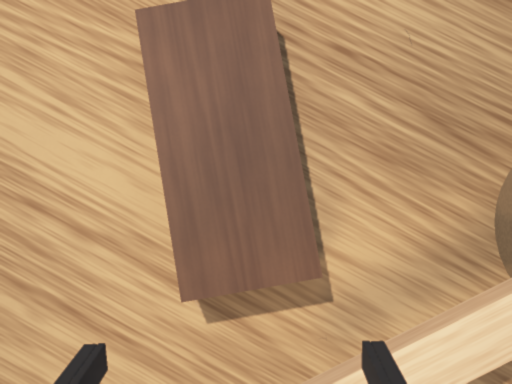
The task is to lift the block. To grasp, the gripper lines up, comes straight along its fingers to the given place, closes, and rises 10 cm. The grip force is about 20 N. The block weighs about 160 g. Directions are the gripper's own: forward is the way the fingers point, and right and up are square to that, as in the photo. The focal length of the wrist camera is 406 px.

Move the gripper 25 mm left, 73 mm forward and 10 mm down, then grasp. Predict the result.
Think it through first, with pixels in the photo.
Open fingertips: [113, 290] and [275, 288]
Their height above the table: 6 mm
Way in: clear.
The fingers overlap it by 23 mm from their tips.
They meet a corner or a slope.
That's too steep for friction to hold.
Answer: It slips out as the fingers close.

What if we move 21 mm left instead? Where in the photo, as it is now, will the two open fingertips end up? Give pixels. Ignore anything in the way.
[42, 356] and [295, 354]

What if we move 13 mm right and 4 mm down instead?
[149, 367] and [402, 364]

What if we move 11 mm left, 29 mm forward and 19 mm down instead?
[111, 357] and [316, 355]

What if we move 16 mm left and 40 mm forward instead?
[106, 301] and [300, 298]

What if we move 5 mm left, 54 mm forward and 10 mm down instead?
[142, 308] and [321, 306]

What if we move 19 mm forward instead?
[126, 325] and [348, 323]
